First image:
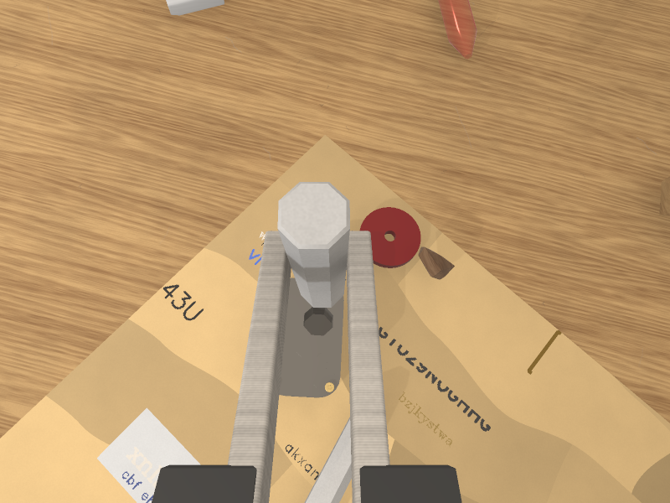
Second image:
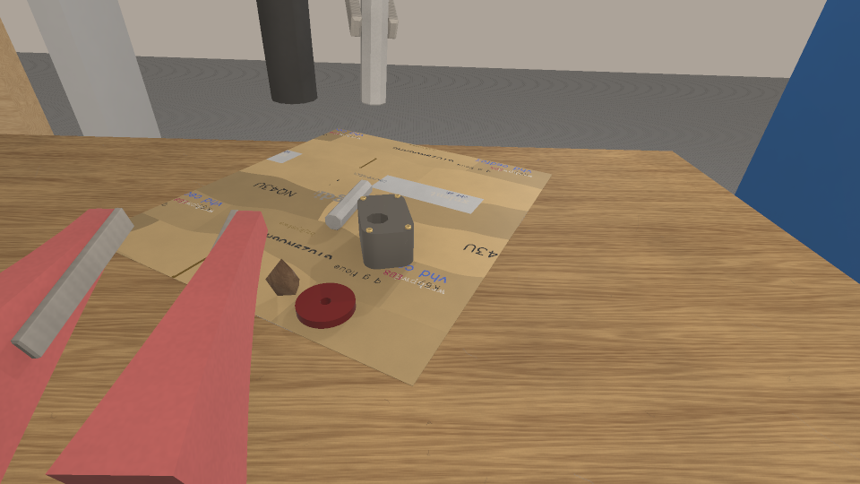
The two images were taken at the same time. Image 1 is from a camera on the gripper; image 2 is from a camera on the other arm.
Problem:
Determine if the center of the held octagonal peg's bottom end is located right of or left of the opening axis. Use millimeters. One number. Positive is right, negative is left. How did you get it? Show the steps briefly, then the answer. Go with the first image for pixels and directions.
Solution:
Tip at [322, 287], opening at [318, 320]
Gap along the axis ≈ 88.4 mm
Pushed straight in, it lands at [318, 323]
Its miss has a component of 0.3 px left
Scale that way ≈ 1.82 px/mm
Offset = 0.3 / 1.82 = 0.2 mm
Answer: -0.2
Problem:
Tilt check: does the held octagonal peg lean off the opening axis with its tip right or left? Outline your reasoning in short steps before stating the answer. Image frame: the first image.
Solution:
Tip at [322, 287]
50 mm back along its center line: [317, 247]
If it were straight, that would be at [327, 245]
The difference has a component of 9.7 px left
At about 3.71 px/mm, that's 9.7 / 3.71 = 2.6 mm
Its tail end leans asin(2.6 / 50) = 3° that way, so its tip points right
Answer: right
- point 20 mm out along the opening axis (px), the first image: [319, 314]
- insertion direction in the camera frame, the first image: [-0.05, 0.30, 0.95]
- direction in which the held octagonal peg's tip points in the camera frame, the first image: [0.00, 0.28, 0.96]
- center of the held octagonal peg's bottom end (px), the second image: [373, 102]
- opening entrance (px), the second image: [377, 218]
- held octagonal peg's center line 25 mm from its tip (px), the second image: [373, 62]
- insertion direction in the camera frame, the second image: [-0.04, 0.84, 0.54]
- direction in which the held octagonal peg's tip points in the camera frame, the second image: [-0.08, 0.85, 0.52]
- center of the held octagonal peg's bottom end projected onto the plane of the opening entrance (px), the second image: [377, 217]
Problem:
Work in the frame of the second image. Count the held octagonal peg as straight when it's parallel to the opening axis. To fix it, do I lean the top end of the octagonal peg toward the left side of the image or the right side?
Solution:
Left side
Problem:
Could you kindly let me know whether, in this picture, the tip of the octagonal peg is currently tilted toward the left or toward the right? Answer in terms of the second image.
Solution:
The tip is tilted toward the left.
